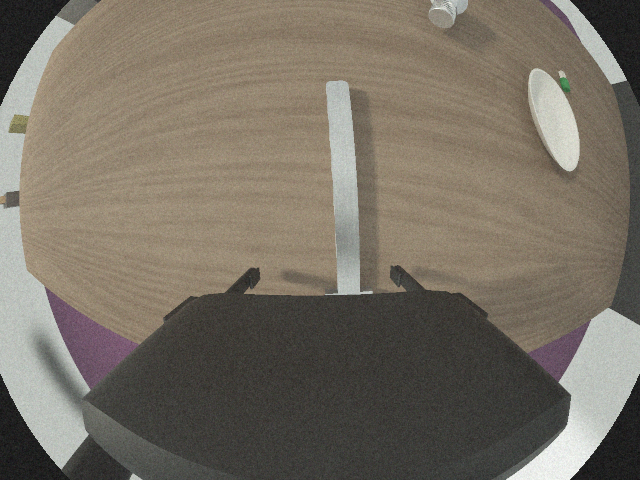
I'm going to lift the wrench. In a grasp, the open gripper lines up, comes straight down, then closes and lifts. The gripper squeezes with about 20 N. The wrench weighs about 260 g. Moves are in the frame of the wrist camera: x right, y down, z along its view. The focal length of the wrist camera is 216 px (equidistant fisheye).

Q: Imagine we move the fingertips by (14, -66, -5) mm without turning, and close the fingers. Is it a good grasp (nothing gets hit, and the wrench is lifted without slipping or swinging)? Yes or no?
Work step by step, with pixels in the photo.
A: Open fingertips: (278, 178) and (409, 178)
Their height above the table: 6 mm
Way in: clear.
The fingers overlap it by 4 mm from their tips.
Width at the pads: 15 mm
Once gripped, the pads press on it head-on.
Weight: about 260 g
Center of mass: (346, 223), 32 mm horizontally from the middle of where it's gripped
The pads can hold that.
Answer: Yes
